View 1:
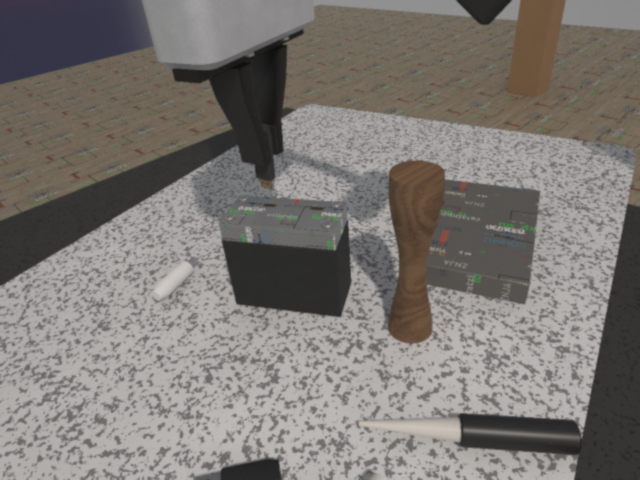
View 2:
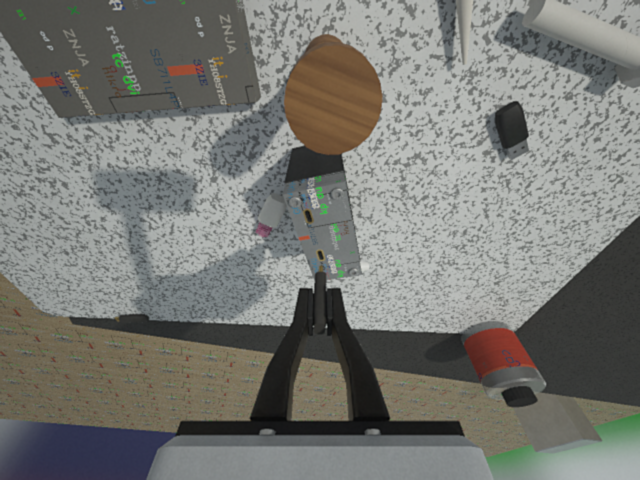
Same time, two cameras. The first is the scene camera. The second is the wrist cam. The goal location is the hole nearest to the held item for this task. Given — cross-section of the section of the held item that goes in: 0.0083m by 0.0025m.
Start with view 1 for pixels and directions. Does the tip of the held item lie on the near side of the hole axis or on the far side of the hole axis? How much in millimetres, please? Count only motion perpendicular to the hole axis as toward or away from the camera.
0 mm
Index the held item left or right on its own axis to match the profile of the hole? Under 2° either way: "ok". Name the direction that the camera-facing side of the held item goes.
Right
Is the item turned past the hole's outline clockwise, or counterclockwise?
clockwise
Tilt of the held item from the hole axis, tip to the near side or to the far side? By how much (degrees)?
Far side, 1°
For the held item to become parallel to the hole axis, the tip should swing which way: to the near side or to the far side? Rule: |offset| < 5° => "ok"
ok
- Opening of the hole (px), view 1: [269, 205]
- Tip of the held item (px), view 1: [266, 187]
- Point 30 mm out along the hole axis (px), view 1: [262, 163]
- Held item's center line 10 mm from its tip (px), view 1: [265, 173]
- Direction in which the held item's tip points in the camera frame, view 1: [0.03, 0.82, 0.57]
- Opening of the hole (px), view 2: [320, 255]
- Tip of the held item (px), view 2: [320, 270]
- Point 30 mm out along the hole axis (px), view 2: [320, 291]
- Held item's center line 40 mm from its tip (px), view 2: [319, 327]
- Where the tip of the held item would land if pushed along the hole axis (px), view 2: [320, 255]
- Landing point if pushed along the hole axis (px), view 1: [269, 205]
